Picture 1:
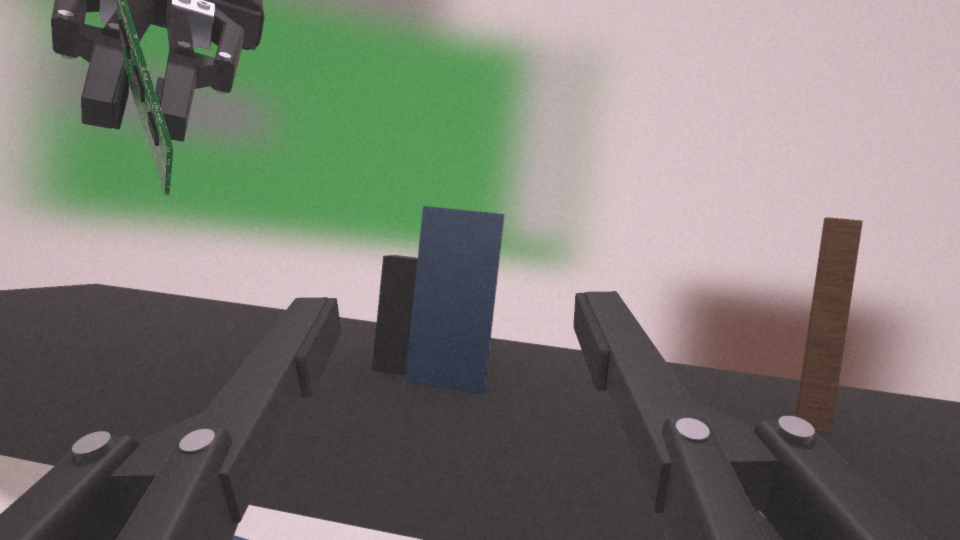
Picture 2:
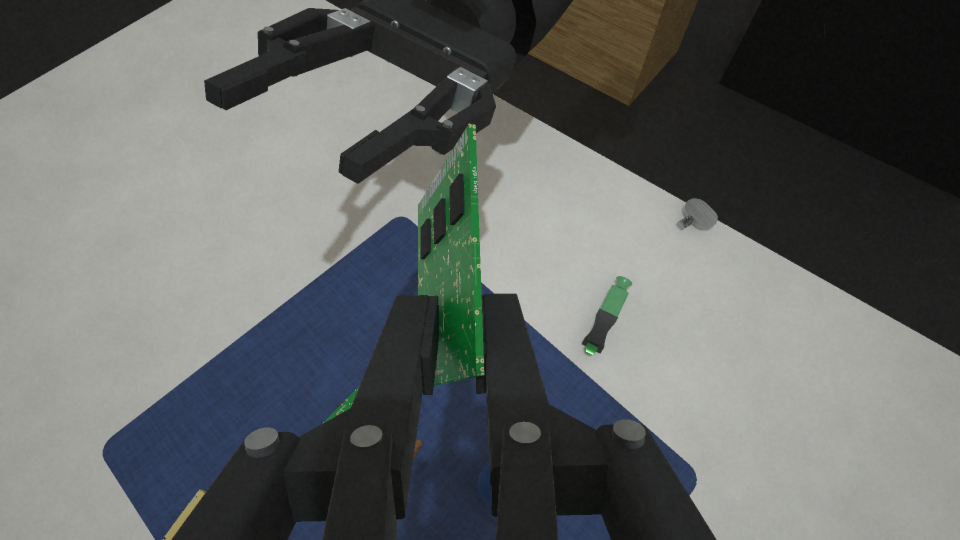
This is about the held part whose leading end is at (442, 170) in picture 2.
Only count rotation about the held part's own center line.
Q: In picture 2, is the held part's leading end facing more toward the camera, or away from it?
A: away
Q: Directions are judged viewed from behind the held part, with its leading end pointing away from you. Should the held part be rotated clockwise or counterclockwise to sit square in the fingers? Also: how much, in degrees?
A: counterclockwise, 19.9 deg
